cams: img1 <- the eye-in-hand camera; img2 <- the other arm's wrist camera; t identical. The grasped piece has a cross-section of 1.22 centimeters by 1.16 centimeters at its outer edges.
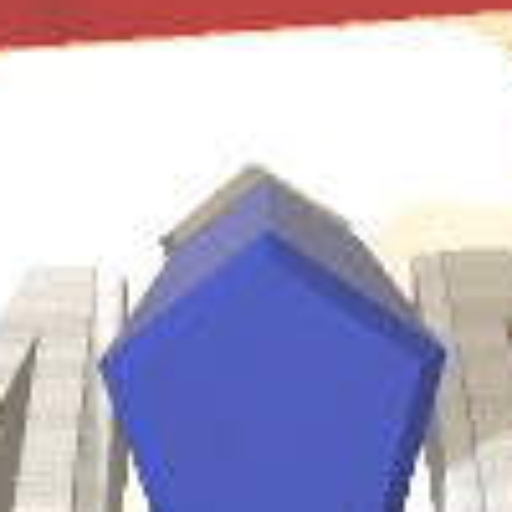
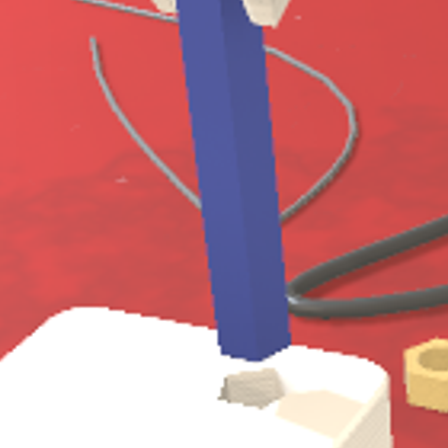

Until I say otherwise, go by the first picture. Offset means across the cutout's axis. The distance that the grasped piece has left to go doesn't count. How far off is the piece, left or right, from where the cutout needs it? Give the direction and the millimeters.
0.6 mm right
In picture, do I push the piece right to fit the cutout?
No
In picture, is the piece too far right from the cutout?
Yes
